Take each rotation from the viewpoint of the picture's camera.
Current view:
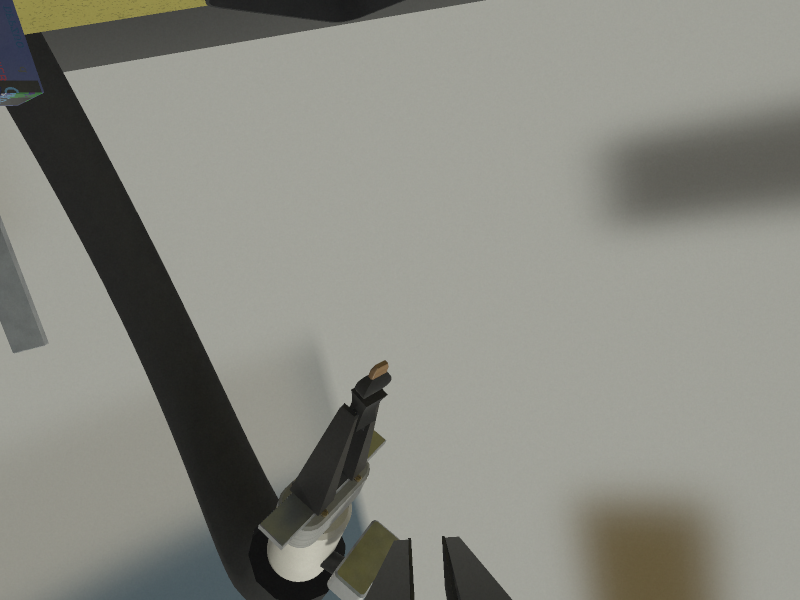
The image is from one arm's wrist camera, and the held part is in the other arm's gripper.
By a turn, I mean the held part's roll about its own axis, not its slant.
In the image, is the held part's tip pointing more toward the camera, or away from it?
toward
